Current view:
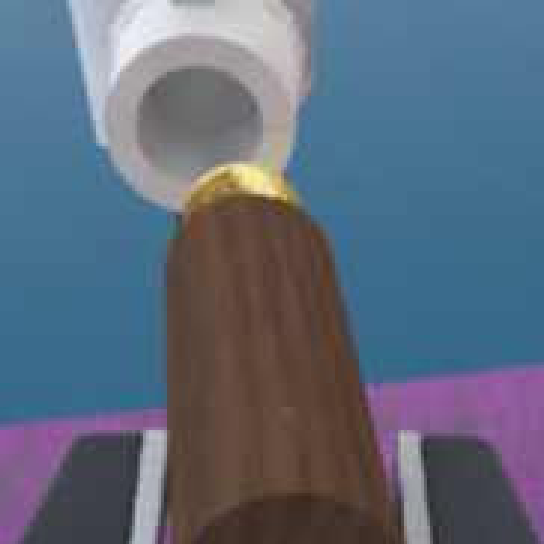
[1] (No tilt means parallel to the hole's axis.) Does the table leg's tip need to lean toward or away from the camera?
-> It needs to lean toward the camera.
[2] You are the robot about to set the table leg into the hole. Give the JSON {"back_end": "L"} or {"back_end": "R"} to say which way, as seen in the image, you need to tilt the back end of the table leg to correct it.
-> {"back_end": "L"}
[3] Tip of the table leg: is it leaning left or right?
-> Left.
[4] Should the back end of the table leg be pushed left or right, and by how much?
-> Left, 4°
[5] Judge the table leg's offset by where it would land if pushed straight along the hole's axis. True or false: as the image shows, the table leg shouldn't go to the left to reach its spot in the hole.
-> False
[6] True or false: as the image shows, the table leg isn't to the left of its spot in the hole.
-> True
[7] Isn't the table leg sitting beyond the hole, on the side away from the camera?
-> Yes
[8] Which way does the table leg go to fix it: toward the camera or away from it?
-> Toward the camera, 8.8 mm.
